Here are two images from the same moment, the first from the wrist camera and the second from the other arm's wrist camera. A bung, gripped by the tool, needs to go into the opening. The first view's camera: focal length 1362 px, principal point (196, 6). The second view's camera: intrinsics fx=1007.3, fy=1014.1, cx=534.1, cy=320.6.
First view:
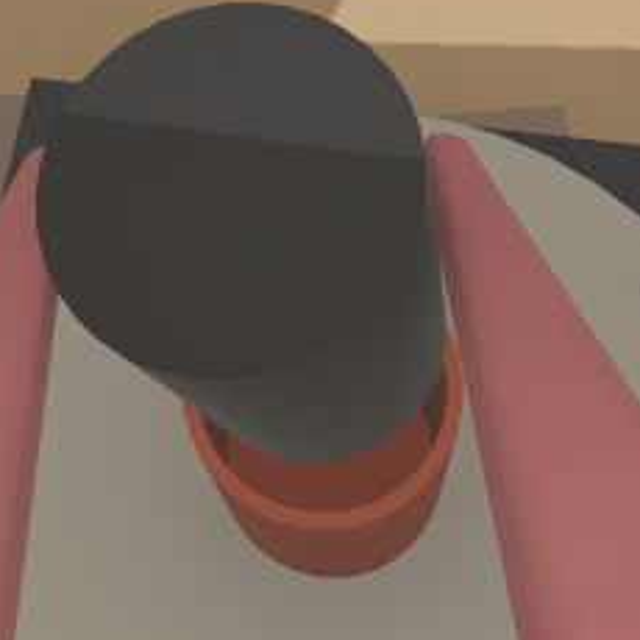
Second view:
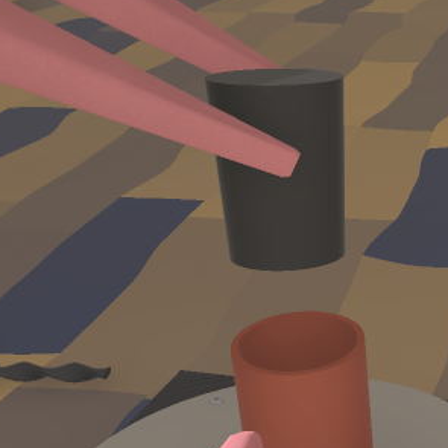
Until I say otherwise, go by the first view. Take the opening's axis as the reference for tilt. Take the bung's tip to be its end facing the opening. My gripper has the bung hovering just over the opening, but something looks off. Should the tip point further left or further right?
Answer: Further left.

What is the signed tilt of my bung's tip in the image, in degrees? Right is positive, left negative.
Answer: 7°
